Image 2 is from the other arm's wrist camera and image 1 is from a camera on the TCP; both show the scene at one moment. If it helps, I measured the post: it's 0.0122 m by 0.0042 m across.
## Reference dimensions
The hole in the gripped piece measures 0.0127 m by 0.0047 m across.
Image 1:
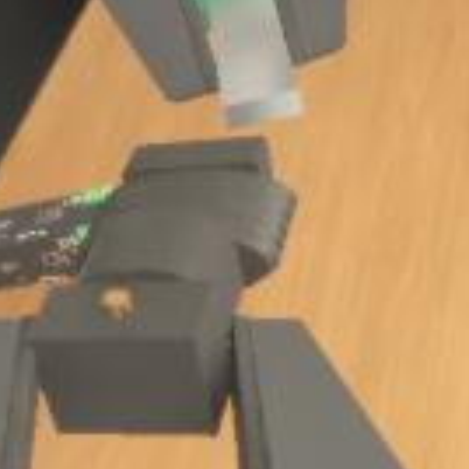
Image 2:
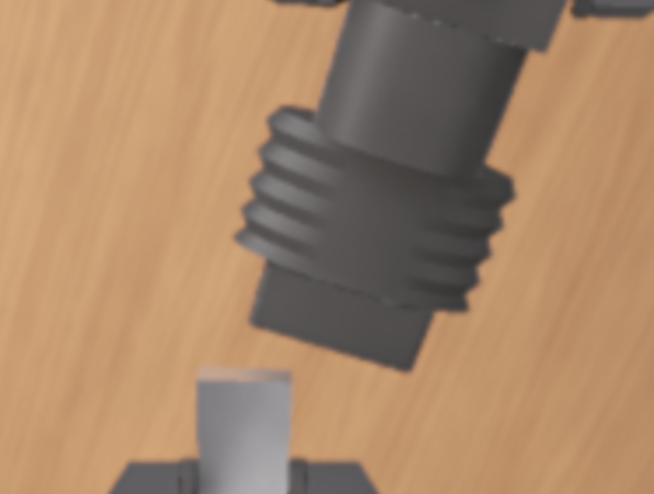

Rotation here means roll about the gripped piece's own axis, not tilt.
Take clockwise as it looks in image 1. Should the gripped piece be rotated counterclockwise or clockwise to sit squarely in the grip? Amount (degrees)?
Clockwise, 13 degrees

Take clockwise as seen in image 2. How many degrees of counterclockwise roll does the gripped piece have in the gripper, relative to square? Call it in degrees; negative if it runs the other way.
13

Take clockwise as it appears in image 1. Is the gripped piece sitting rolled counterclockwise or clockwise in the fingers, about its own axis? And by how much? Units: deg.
Counterclockwise, 13 degrees

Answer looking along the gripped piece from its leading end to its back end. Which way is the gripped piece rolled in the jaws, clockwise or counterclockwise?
Clockwise
